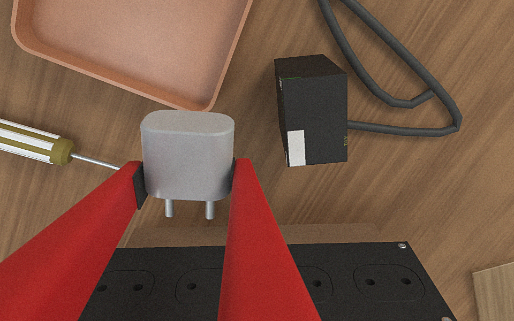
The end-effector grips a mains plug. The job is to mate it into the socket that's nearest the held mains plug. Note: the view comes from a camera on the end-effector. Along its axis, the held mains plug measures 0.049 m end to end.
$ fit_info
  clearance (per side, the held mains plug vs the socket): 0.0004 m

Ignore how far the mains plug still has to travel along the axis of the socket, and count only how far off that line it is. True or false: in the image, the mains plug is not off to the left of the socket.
False

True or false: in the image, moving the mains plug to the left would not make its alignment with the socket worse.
False

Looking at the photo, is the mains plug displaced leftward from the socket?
Yes

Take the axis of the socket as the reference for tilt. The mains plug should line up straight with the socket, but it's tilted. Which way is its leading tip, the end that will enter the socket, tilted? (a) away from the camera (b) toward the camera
a

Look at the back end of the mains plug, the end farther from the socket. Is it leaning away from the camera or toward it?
Toward it

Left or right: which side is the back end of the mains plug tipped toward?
Right
